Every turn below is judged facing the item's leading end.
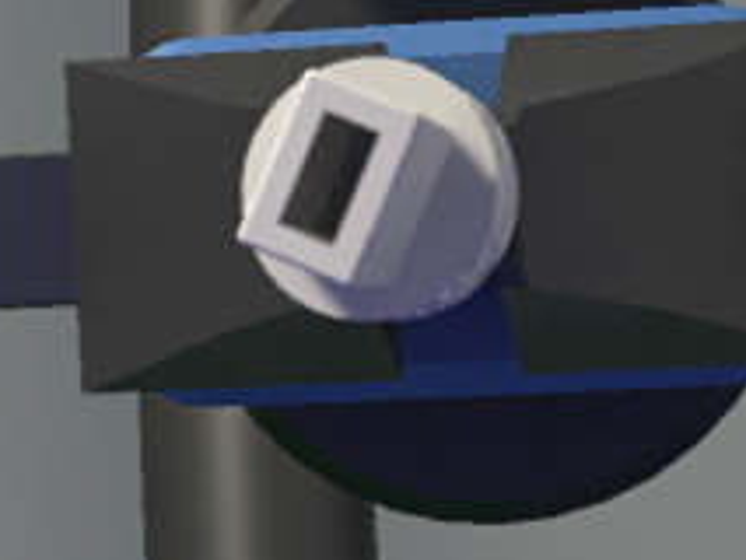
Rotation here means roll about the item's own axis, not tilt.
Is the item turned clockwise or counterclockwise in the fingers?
clockwise
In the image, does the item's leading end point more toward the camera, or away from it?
toward
